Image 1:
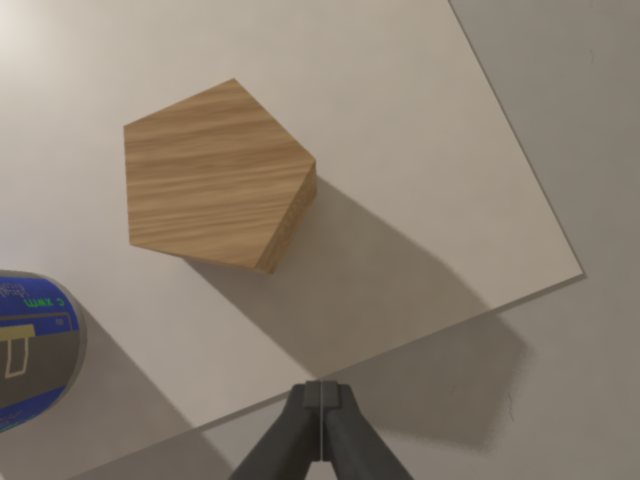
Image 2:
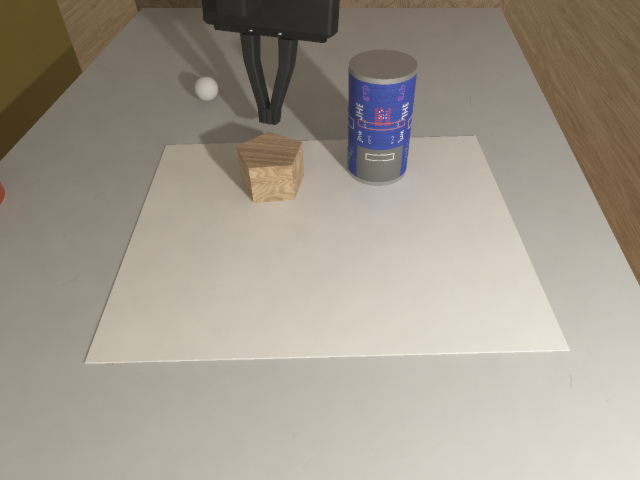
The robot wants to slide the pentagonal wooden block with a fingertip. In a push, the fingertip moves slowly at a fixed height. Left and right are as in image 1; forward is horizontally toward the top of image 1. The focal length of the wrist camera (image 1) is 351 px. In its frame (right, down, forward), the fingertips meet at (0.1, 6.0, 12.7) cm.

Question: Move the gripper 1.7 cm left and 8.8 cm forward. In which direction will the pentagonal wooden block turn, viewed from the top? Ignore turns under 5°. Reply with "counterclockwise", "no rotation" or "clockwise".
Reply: counterclockwise

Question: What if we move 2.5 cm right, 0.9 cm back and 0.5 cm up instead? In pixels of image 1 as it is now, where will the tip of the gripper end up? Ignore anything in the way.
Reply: (394, 438)

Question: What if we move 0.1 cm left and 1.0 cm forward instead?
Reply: (318, 376)

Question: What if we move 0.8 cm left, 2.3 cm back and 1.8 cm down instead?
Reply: (300, 450)

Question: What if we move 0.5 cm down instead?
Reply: (321, 400)
